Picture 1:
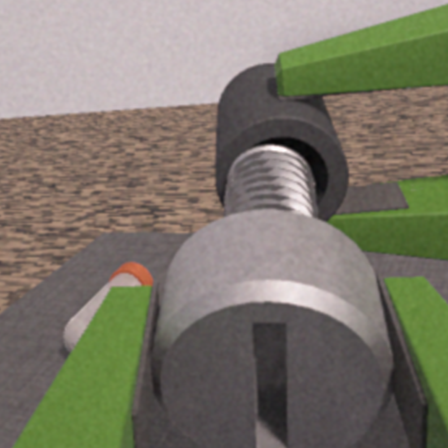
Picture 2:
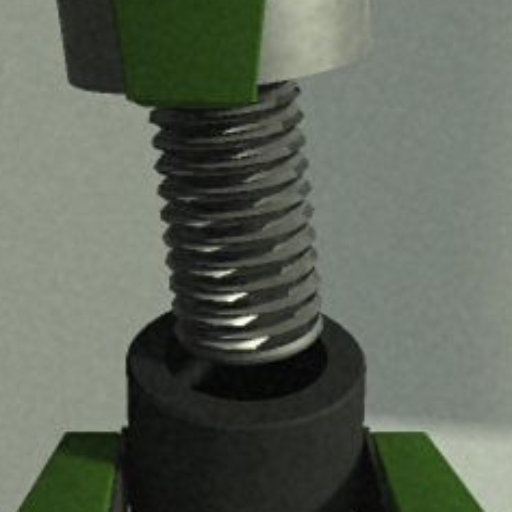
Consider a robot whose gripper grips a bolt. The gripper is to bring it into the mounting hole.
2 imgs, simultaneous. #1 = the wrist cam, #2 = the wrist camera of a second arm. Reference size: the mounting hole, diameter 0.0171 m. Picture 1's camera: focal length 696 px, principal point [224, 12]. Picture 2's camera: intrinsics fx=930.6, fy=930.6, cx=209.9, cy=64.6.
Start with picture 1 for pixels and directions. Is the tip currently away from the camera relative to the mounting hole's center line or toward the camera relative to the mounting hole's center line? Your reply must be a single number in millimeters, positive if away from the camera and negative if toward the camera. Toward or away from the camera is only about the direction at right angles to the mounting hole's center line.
-0.7
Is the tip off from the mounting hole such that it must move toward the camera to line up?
No
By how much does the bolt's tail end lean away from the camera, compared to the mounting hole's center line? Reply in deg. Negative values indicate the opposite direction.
6
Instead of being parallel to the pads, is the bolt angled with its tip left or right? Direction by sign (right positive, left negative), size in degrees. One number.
4
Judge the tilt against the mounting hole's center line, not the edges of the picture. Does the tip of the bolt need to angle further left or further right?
Further left
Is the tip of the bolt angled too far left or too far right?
Too far right
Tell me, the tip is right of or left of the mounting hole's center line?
Left
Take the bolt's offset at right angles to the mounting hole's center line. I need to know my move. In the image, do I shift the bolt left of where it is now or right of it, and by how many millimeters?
Right of it, 2.2 mm
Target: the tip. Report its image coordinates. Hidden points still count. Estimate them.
[270, 180]
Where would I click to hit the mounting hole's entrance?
[282, 179]
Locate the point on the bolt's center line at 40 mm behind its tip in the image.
[270, 359]
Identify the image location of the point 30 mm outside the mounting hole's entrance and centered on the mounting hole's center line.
[298, 277]
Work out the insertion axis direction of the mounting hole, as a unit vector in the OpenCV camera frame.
[0.00, -0.23, 0.97]
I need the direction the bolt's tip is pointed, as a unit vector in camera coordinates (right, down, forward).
[0.06, -0.35, 0.94]
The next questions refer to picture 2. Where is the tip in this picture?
[250, 331]
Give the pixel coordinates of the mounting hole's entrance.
[245, 352]
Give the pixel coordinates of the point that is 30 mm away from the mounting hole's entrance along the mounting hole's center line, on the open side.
[248, 72]
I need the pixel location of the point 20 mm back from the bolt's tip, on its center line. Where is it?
[229, 149]
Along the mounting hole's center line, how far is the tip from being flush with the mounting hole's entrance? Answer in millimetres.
1.1 mm
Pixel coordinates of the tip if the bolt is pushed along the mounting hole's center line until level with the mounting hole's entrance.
[250, 341]
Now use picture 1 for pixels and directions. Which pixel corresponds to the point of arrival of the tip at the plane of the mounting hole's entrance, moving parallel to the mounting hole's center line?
[269, 177]
